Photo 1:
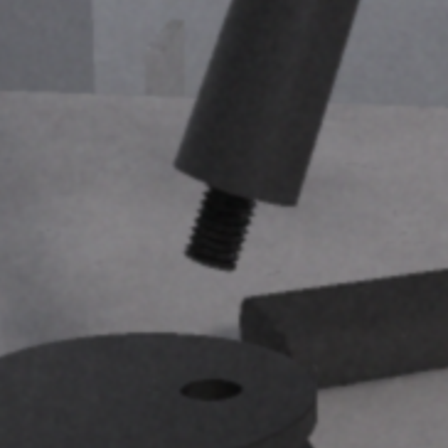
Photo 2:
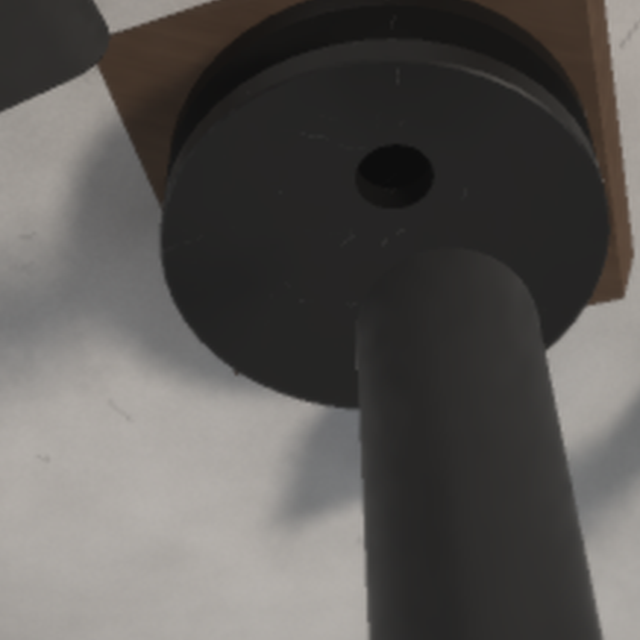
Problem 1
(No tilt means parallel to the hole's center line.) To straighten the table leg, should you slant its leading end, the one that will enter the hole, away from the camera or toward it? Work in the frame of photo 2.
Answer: toward
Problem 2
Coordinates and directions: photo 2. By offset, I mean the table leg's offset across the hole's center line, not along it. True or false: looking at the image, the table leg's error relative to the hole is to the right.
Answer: True
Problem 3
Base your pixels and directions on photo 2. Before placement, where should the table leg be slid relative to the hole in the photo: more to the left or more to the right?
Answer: It should be slid more to the left.
